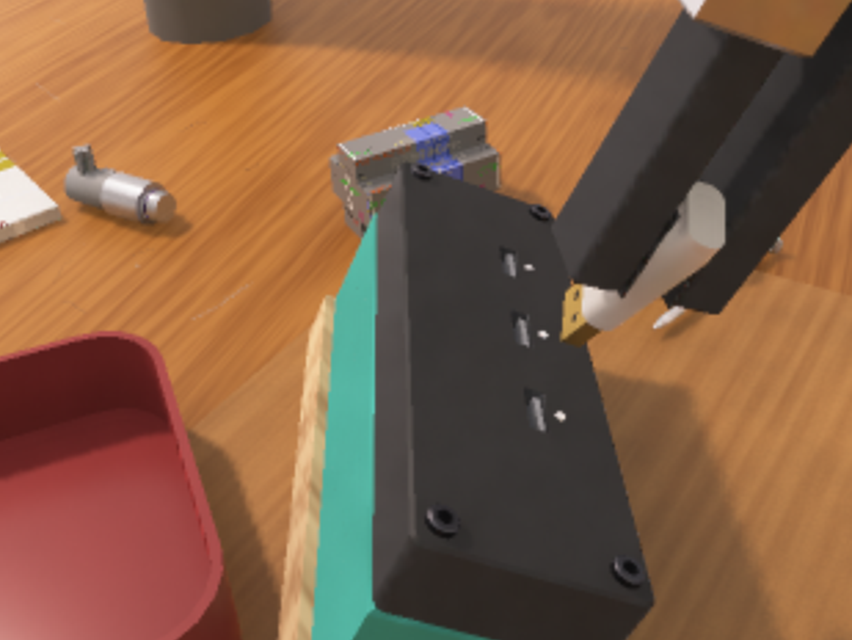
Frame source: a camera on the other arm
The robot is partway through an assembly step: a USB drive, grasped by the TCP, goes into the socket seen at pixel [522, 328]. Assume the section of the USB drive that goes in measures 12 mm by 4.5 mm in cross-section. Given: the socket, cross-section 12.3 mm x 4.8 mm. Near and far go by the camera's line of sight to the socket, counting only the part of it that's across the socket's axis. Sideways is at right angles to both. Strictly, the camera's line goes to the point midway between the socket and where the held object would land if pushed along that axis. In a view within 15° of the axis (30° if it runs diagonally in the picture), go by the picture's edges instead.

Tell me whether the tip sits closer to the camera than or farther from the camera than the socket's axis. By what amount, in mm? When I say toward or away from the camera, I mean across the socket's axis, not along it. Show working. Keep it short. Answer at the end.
Tip at (572, 319), socket at (522, 328)
Gap along the axis ≈ 12.5 mm
Pushed straight in, it lands at (546, 362)
Its miss has a component of 16.3 px closer to the camera
Scale that way ≈ 2.35 px/mm
Offset = 16.3 / 2.35 = 6.9 mm
Final answer: closer, 6.9 mm
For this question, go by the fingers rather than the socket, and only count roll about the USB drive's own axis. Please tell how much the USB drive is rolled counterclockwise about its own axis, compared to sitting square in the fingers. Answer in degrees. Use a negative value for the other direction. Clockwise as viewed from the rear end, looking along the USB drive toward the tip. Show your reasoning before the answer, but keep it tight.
Across its tip, its midline runs from (562, 316) to (581, 322)
Square in the fingers, that would run from (562, 318) to (581, 321)
So it's rolled about 8° clockwise
Final answer: -8
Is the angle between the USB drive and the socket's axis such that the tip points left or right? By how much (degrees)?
left, 12°
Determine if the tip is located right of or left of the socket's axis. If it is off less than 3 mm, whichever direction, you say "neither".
right
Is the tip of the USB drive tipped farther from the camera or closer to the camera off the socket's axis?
farther
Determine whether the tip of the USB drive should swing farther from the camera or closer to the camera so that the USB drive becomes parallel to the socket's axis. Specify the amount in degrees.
closer, 25°
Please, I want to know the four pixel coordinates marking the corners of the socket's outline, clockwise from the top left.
(509, 309), (528, 315), (535, 348), (515, 342)
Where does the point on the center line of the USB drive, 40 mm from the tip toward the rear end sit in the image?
(678, 237)
